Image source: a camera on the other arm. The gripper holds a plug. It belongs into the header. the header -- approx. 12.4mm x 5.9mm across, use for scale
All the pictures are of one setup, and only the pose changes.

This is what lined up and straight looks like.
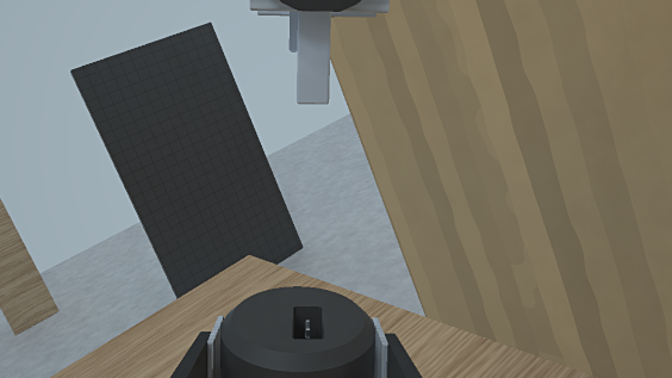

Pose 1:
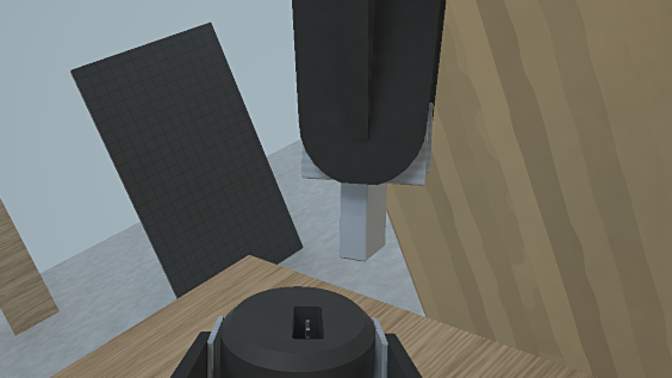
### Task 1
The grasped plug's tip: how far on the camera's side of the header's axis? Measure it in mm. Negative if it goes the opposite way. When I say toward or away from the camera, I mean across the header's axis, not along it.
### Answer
-4.3
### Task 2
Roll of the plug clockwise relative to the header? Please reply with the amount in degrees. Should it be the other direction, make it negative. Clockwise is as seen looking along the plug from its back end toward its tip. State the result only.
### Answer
27
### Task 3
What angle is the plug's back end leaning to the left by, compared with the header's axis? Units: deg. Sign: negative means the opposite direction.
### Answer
0
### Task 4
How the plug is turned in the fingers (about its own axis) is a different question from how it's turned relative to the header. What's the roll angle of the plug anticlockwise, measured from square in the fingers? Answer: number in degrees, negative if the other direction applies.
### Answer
-10
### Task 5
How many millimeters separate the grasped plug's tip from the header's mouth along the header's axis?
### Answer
13.1 mm

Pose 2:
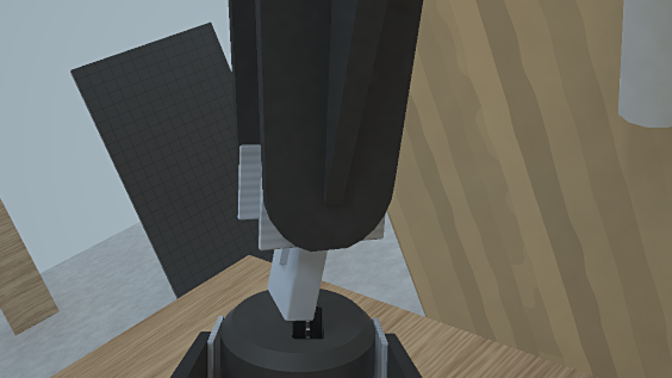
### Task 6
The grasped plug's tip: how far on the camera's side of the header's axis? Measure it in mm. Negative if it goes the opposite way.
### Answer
3.1
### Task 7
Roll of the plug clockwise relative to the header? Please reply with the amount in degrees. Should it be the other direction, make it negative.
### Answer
-20
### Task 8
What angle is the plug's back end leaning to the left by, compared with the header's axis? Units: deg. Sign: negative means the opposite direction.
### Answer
-10
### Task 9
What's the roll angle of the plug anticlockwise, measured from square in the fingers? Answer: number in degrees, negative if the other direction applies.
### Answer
0
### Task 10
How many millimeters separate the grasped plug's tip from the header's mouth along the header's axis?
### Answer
5.2 mm

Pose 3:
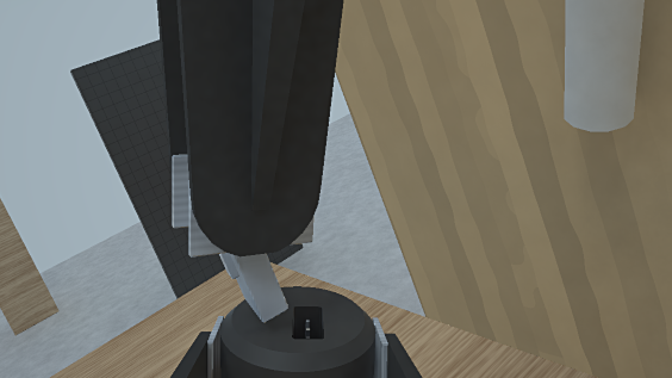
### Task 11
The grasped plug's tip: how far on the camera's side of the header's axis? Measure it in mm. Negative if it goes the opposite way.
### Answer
-0.9
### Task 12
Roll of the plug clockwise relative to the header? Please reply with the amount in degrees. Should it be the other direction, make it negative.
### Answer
-24
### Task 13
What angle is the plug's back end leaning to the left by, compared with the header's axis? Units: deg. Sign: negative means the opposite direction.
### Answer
20
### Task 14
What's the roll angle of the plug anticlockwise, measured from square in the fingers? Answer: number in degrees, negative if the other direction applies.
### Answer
1
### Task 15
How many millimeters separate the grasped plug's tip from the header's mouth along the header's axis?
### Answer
3.4 mm

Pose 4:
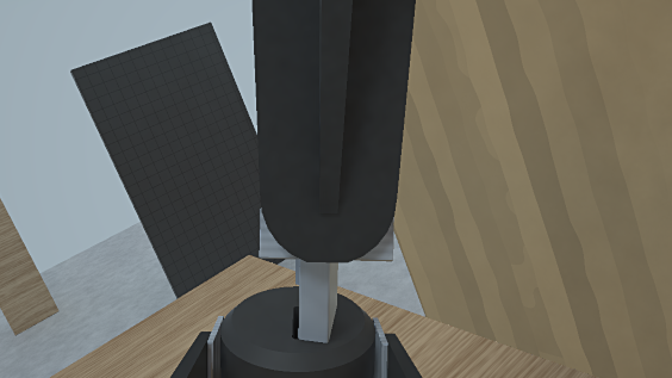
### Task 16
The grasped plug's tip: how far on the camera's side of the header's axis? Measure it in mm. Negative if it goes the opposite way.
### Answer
1.6
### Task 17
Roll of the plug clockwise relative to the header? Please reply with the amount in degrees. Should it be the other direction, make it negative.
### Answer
11
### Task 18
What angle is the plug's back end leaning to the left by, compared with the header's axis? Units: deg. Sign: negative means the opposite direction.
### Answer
0
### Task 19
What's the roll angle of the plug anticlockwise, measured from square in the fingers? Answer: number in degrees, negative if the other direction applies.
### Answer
-11
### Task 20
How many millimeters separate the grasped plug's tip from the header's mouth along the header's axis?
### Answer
0.8 mm

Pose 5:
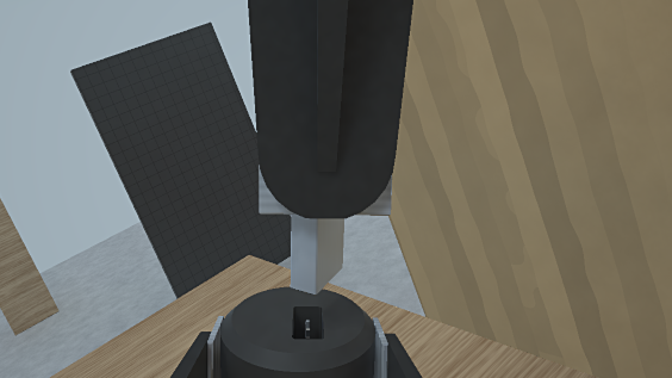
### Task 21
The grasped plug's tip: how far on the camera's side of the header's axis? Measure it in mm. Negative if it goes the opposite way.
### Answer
0.0
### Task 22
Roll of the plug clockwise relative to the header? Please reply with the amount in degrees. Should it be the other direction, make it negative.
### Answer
28
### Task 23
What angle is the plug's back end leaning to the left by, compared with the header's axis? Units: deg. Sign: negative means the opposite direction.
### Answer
0
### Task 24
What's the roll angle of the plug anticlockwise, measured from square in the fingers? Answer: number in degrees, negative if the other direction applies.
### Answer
-28
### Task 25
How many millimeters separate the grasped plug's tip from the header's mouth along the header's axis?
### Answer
9.1 mm

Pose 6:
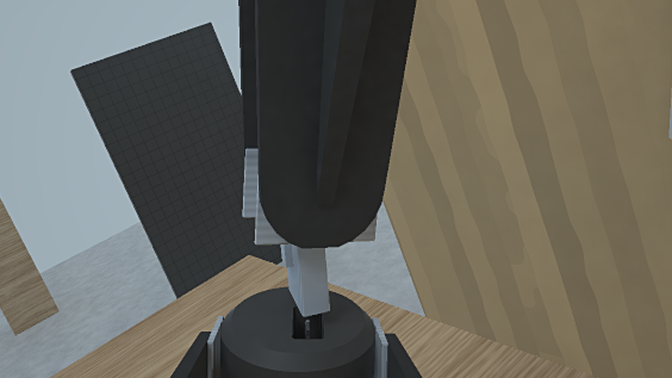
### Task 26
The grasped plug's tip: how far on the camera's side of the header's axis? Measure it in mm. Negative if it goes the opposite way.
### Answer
-3.5
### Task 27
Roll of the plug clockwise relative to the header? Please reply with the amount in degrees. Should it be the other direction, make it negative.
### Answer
-15
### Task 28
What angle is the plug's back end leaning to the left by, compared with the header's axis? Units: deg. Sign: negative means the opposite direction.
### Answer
6
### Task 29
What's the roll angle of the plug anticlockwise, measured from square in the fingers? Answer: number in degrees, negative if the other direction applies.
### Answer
0
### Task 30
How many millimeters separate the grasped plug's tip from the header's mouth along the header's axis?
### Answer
2.7 mm
